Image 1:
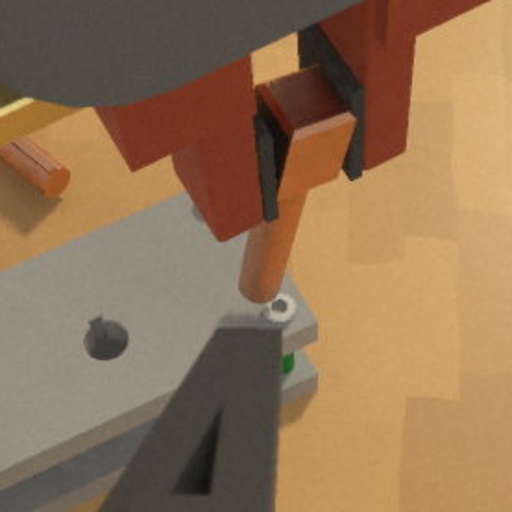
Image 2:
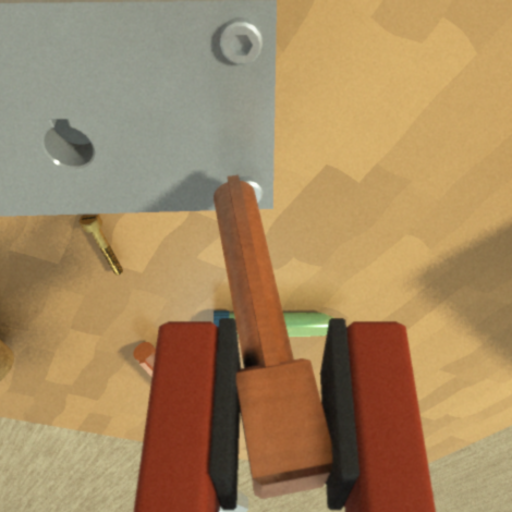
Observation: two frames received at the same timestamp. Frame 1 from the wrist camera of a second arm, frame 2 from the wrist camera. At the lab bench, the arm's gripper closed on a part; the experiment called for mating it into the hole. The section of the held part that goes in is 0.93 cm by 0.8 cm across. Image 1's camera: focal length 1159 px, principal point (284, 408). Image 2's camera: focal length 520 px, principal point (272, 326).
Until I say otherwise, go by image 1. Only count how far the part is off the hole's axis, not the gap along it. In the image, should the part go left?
Yes
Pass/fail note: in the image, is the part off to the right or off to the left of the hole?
Off to the right
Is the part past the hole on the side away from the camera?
Yes
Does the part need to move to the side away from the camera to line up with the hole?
No
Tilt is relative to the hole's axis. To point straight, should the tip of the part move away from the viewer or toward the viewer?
toward
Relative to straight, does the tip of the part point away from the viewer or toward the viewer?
away
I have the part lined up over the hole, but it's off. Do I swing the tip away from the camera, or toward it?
Toward the camera.
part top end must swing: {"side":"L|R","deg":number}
{"side":"L","deg":9}
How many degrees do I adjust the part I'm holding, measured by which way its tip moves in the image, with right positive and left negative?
9°
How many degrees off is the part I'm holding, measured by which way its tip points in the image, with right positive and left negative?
-9°
